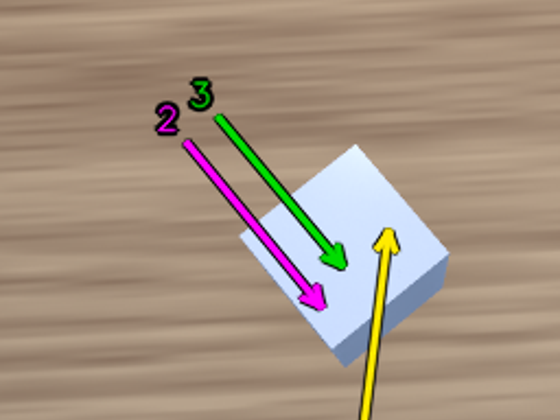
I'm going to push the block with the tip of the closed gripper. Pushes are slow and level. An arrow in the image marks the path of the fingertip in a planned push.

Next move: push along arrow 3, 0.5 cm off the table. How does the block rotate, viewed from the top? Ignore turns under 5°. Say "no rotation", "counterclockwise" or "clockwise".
no rotation
